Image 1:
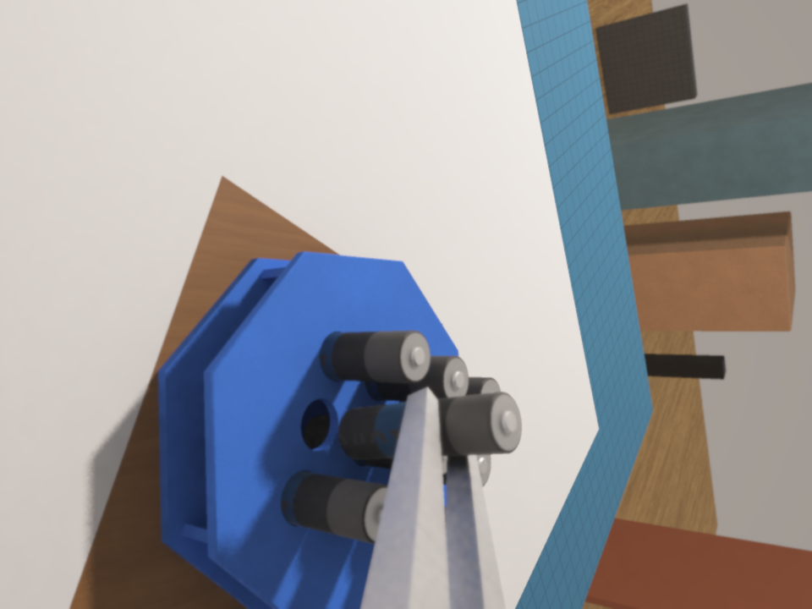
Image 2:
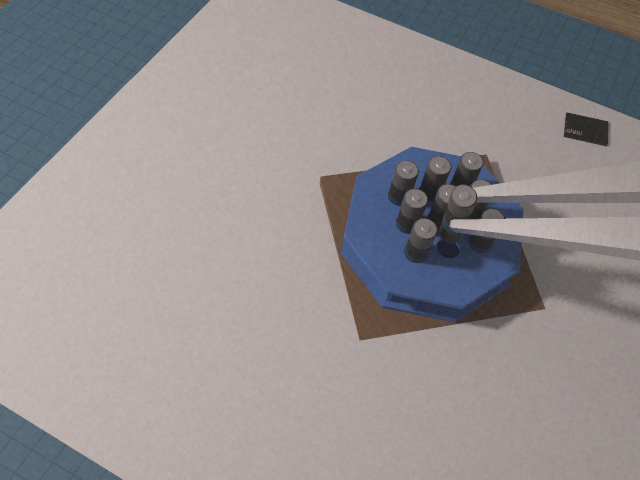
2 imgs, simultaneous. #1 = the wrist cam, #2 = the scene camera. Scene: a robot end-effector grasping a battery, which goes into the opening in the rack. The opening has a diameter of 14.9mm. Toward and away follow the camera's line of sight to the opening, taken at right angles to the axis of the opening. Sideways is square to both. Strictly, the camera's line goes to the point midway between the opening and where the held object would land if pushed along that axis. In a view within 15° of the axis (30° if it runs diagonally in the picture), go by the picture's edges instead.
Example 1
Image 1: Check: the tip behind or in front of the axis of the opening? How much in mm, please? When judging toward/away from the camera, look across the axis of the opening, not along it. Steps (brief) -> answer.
Image 1: tip at (355, 433), opening at (320, 424)
Image 2: tip at (451, 232), opening at (448, 247)
Let g be the gap along the axis, d the offset away from image 1's camera, and s the offset downward in image 1
s ≈ 1.5 mm
In image 1 it looks 10.3 mm out along the axis: 0.7 g + 0.71 d = 10.3
In image 2 it looks -2.3 mm across the axis (right is positive): -0.75 d + 0.67 s = -2.3
Solving: g = 10.2 mm, d = 4.4 mm
Final answer: Behind, 4.4 mm
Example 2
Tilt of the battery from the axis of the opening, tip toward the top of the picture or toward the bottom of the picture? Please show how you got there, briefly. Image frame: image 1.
Tip at (355, 433)
50 mm back along its center line: (506, 422)
If it were straight, that would be at (513, 450)
The difference has a component of 26.8 px toward the top of the picture
At about 4.36 px/mm, that's 26.8 / 4.36 = 6.1 mm
Its back end leans asin(6.1 / 50) = 7° that way, so its tip points toward the bottom of the picture
Final answer: Down
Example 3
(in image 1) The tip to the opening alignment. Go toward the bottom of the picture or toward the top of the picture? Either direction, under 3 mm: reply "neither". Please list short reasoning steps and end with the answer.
Tip at (355, 433), opening at (320, 424)
Gap along the axis ≈ 10.2 mm
Pushed straight in, it lands at (330, 430)
Its miss has a component of 5.2 px toward the bottom of the picture
Scale that way ≈ 3.52 px/mm
Offset = 5.2 / 3.52 = 1.5 mm
Final answer: neither
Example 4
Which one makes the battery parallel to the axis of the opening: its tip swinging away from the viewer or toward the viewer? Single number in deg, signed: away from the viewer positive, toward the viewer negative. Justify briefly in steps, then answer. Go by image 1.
Tip at (355, 433)
50 mm back along its center line: (506, 422)
If it were straight, that would be at (513, 450)
The difference has a component of 6.5 px toward the viewer
At about 2.11 px/mm, that's 6.5 / 2.11 = 3.1 mm
Its back end leans asin(3.1 / 50) = 4° that way, so its tip points away from the viewer
Final answer: -4
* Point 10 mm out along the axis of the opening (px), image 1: (345, 427)
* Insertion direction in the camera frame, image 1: [-0.78, 0.05, 0.62]
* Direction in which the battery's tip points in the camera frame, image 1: [-0.75, 0.18, 0.63]
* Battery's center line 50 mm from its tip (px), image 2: (464, 195)
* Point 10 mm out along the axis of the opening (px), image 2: (452, 239)
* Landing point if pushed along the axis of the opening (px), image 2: (447, 240)
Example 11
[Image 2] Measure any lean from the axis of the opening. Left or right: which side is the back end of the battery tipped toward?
Left
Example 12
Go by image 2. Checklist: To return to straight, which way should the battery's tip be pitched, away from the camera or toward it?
The tip should be pitched 8° toward the camera.
